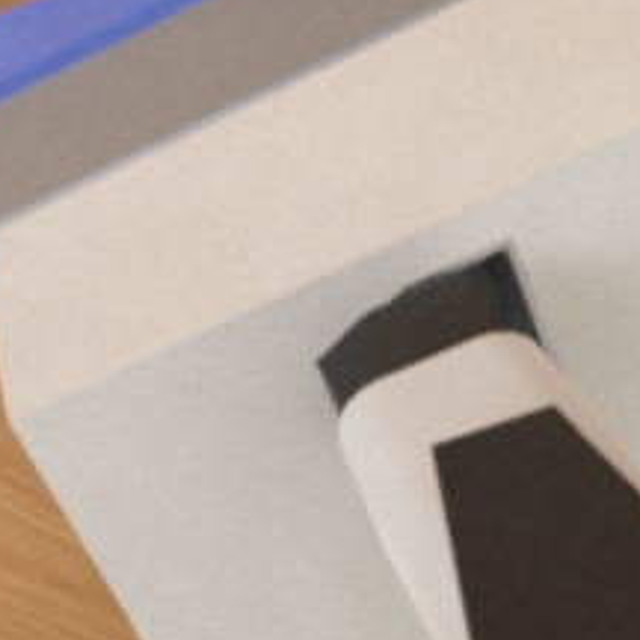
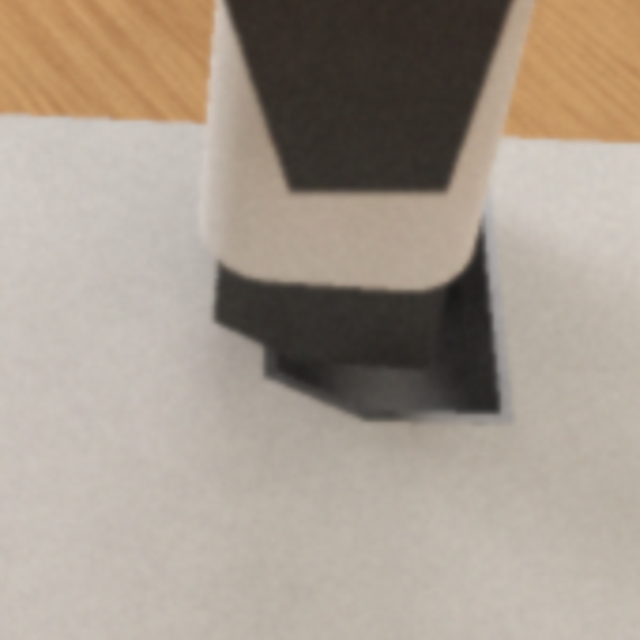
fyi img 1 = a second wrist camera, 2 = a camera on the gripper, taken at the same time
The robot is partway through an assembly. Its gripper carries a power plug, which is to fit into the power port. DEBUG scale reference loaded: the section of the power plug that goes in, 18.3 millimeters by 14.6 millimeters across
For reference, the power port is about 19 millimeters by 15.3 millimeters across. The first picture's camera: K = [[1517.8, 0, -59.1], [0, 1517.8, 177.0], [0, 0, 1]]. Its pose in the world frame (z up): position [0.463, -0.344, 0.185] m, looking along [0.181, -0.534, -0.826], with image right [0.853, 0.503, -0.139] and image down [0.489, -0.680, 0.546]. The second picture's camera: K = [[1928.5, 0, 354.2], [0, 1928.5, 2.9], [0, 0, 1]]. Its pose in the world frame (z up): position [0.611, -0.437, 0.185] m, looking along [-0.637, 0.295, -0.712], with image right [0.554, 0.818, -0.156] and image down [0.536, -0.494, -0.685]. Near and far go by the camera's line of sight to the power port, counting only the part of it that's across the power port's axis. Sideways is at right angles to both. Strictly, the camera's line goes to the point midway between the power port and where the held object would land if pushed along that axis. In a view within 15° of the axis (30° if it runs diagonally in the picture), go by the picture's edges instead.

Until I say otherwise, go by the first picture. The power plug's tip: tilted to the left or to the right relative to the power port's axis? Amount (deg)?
0°

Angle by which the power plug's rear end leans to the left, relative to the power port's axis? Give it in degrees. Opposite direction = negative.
0

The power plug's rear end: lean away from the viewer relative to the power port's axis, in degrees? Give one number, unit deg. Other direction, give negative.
0
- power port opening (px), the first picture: (457, 362)
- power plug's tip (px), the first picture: (411, 380)
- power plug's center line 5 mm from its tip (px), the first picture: (433, 412)
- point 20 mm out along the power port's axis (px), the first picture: (557, 503)
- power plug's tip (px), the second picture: (321, 256)
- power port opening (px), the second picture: (383, 295)
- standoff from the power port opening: 1.8 mm
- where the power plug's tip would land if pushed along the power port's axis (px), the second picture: (318, 271)
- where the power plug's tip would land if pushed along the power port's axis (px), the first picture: (404, 369)
